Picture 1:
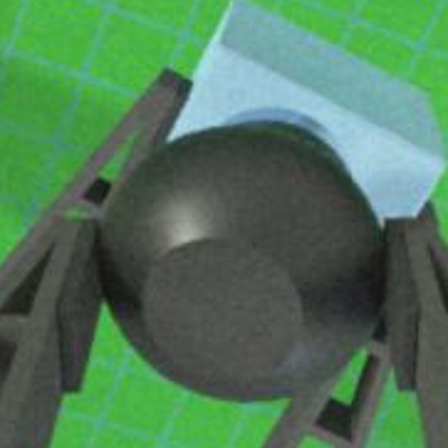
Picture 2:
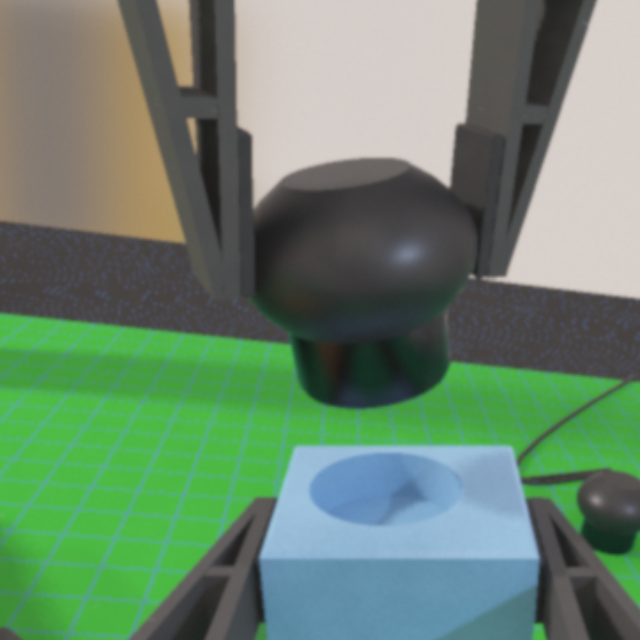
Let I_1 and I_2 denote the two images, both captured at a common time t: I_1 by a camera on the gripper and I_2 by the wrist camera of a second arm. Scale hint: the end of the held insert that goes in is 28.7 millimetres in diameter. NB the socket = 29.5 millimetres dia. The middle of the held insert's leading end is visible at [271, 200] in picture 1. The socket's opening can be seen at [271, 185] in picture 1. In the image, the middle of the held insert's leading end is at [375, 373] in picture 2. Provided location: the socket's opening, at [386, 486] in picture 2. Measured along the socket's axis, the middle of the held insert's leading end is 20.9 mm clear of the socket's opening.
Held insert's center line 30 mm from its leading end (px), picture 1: [232, 287]
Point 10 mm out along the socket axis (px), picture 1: [269, 206]
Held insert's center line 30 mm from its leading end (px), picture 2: [351, 214]
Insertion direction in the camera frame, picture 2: [0.00, 0.91, 0.42]
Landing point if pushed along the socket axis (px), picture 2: [377, 473]
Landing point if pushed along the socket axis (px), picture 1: [275, 156]

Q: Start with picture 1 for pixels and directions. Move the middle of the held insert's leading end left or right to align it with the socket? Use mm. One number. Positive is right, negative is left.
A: -0.2

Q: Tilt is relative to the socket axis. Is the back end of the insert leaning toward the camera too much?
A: No

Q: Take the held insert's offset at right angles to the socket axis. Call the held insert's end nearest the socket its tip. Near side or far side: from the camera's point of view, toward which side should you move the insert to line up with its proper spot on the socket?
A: Far side

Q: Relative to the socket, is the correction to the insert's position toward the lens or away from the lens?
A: Away from the lens

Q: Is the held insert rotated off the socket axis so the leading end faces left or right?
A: Right

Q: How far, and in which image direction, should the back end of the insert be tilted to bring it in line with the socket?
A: 8° to the right

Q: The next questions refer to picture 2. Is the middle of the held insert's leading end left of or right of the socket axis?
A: Left

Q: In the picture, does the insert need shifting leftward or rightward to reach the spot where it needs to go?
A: It needs shifting rightward.
